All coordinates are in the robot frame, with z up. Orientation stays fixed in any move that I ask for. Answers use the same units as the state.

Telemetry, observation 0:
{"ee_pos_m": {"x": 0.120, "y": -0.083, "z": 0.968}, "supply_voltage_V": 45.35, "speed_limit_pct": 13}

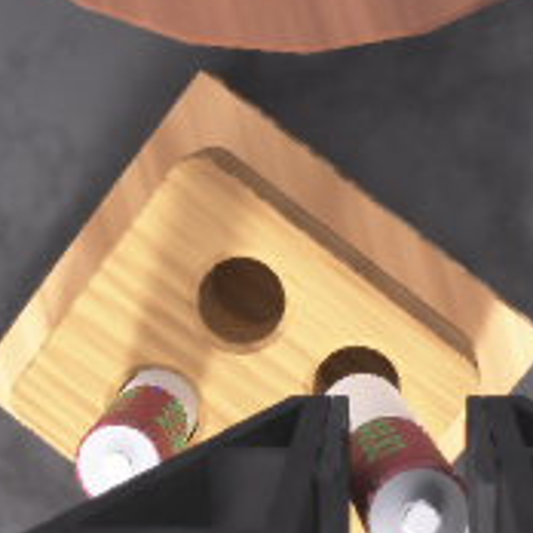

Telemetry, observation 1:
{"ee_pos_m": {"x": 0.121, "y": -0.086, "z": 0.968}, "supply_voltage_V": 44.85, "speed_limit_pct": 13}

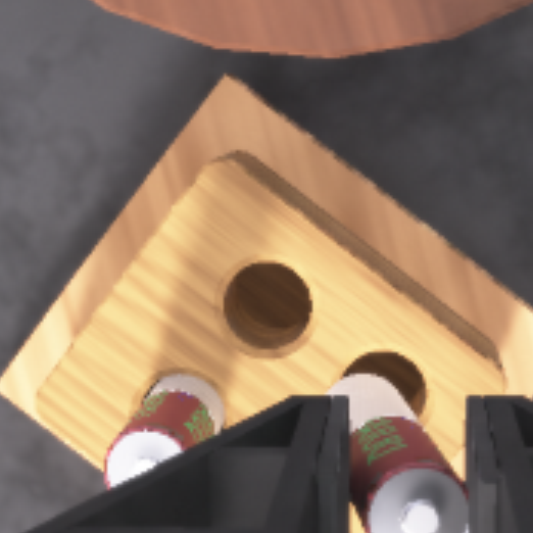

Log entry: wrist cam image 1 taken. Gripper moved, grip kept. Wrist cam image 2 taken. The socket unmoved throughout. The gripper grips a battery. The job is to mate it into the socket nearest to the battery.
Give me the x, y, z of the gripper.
{"x": 0.121, "y": -0.086, "z": 0.968}
